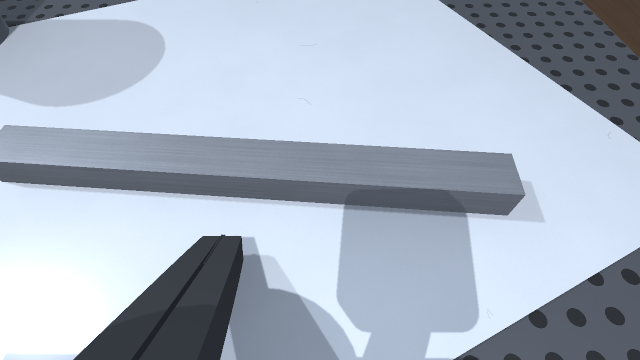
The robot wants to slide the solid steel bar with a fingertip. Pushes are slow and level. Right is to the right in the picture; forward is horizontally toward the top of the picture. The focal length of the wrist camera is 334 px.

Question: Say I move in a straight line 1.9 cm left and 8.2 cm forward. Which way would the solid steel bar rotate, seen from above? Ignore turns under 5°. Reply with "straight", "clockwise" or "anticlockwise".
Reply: clockwise
